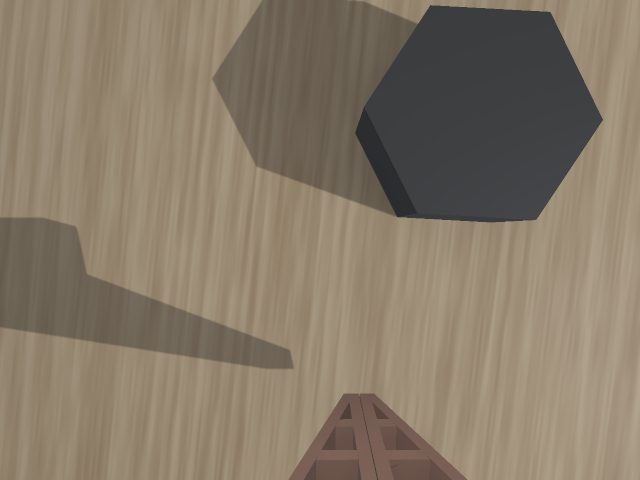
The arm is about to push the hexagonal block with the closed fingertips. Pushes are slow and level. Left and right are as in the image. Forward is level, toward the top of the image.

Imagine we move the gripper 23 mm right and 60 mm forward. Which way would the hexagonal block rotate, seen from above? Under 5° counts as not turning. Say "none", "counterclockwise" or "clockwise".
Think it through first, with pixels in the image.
The push goes from (358, 402) to (445, 179).
In the image, it goes mostly up.
The center of mass is at (464, 127).
The push's line passes through the center of mass.
Pushing up, through the center of mass, slides it with almost no turn.
Answer: none

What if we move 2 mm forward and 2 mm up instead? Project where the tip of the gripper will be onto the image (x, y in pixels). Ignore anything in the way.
(359, 399)
